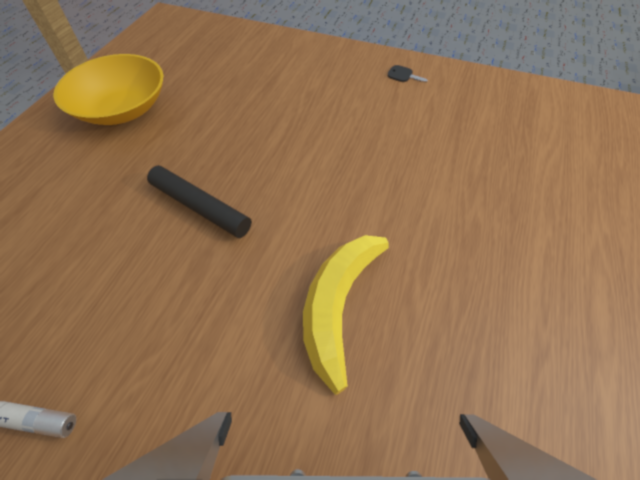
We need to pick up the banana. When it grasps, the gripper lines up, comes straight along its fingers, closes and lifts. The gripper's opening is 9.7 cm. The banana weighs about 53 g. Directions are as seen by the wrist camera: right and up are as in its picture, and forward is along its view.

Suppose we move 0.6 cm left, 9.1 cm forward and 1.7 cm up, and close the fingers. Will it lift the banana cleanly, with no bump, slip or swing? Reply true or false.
false
